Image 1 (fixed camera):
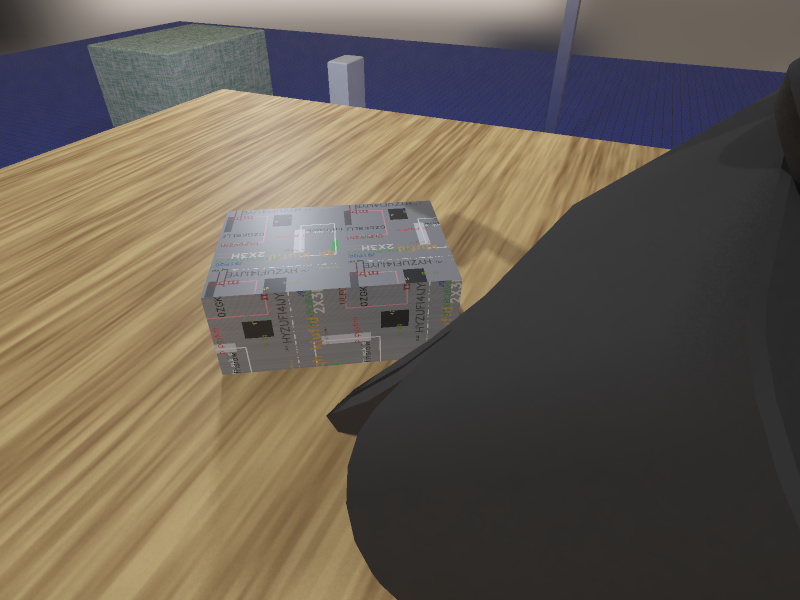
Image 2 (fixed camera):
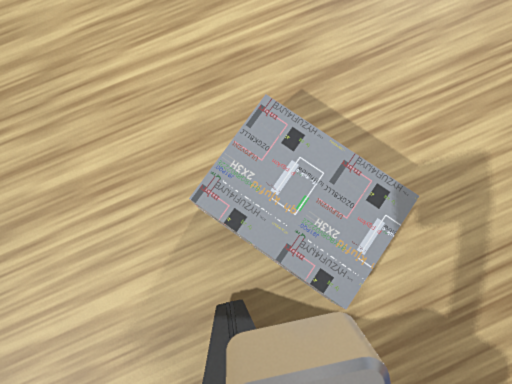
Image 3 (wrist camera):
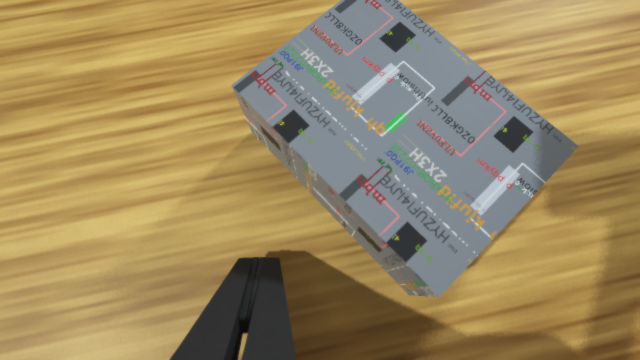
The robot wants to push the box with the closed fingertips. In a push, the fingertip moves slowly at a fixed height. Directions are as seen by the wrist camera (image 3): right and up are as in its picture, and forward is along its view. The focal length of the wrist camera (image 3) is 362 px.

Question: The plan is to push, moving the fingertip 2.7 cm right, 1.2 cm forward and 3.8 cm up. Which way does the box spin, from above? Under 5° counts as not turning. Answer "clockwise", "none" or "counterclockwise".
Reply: clockwise

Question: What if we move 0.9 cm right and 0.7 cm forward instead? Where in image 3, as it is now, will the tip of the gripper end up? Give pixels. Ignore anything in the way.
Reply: (286, 259)
